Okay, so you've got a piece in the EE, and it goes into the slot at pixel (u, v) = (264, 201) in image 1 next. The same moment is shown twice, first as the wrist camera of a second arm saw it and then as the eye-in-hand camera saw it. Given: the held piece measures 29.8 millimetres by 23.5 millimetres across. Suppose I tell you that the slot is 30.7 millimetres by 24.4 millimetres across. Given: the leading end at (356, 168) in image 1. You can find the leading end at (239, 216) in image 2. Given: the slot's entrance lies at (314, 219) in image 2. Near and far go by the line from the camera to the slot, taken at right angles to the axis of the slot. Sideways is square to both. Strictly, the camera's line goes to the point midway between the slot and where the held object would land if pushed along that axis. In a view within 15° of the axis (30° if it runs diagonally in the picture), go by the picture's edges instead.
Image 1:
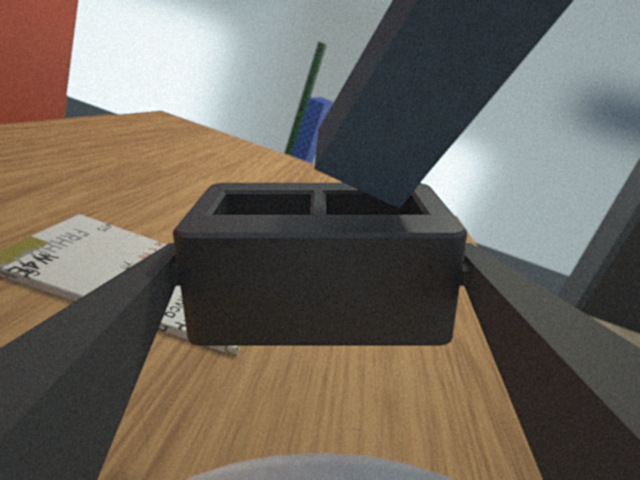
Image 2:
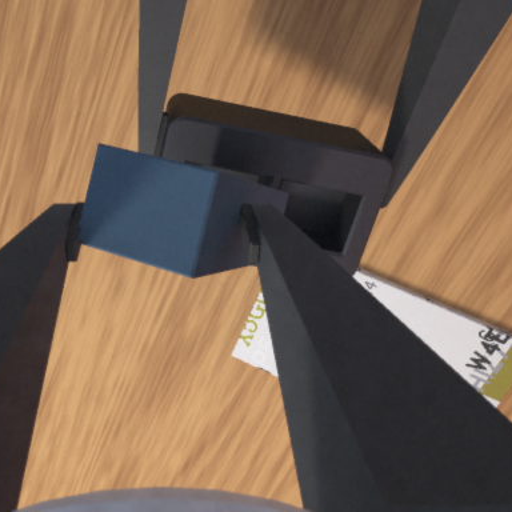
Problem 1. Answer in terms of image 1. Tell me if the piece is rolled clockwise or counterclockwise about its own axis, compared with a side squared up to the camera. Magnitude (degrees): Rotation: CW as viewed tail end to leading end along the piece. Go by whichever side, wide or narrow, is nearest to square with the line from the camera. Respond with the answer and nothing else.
Counterclockwise, 19 degrees

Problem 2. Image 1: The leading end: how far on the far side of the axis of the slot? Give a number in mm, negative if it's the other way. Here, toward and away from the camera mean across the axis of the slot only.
-1.0

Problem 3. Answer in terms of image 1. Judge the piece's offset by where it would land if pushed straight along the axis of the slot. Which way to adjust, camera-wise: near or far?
Far.

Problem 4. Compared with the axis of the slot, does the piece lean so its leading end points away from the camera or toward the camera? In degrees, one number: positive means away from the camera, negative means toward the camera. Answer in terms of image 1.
22

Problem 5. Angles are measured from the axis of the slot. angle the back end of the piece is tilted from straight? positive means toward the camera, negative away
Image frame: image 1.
+22°

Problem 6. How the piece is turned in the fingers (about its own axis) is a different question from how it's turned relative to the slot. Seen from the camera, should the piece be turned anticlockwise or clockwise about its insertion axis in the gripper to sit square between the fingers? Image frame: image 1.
Anticlockwise

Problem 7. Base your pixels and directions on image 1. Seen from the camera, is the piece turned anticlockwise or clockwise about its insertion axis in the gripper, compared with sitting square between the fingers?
Clockwise

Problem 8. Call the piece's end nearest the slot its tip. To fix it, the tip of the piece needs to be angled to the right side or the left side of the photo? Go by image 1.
It needs to be angled to the right side.

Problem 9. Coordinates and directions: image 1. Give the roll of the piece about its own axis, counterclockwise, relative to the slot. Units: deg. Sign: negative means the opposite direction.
2

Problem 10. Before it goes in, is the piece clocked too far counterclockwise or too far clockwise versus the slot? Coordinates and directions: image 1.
counterclockwise

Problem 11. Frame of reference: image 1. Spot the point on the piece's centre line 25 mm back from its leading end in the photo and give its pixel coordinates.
(401, 104)

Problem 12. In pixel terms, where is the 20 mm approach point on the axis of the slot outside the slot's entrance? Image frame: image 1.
(261, 140)

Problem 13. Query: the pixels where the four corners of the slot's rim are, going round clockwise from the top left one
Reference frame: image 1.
(225, 190), (311, 190), (310, 213), (209, 213)

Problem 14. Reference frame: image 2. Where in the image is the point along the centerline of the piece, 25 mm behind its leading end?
(219, 214)

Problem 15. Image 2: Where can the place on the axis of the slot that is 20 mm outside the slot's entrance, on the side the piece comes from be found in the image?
(328, 243)

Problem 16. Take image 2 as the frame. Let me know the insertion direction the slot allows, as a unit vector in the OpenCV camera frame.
[-0.03, -0.38, 0.92]

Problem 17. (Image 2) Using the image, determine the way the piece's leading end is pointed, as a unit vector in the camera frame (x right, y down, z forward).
[0.36, 0.06, 0.93]

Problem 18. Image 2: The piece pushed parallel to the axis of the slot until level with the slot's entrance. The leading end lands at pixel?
(236, 203)

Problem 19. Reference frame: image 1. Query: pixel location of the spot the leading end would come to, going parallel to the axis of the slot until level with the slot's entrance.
(355, 201)

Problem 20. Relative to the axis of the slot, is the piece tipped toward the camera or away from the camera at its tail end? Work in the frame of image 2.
Toward

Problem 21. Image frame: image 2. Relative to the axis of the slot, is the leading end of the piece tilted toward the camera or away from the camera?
Away
